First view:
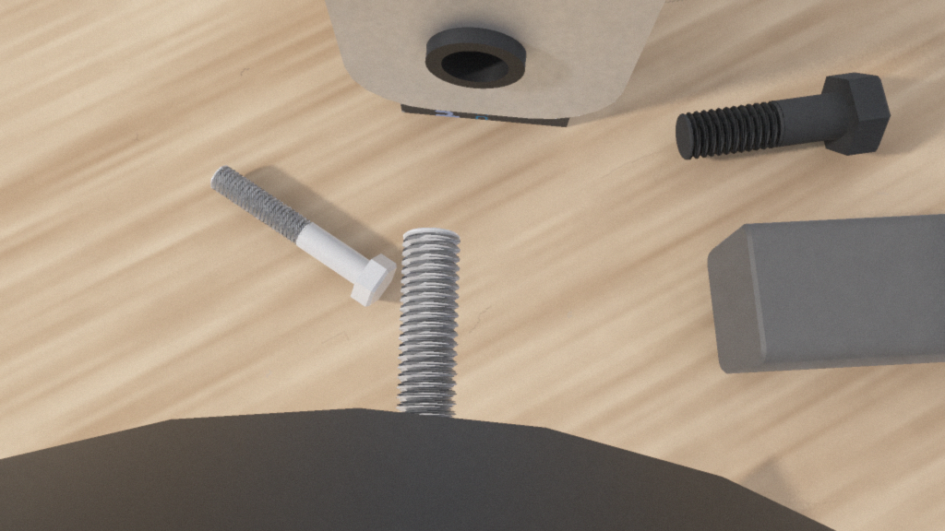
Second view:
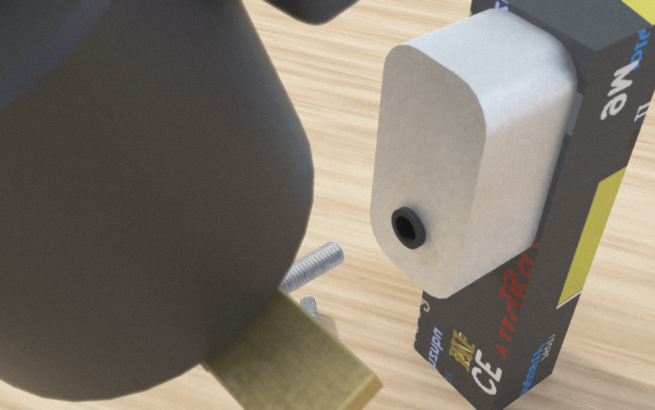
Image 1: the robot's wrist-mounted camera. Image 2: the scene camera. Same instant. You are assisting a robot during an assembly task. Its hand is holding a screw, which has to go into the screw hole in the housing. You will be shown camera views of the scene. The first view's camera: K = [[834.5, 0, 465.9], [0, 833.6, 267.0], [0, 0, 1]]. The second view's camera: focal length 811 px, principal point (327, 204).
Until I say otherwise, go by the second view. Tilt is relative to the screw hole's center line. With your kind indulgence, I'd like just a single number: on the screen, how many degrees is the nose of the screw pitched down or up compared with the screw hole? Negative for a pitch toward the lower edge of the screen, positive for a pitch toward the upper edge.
+2°

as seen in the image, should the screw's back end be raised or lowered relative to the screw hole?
it should be raised.

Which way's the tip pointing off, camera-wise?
Away from the camera.

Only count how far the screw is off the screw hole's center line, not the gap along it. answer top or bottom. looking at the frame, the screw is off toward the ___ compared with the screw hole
top

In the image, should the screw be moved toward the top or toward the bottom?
Bottom
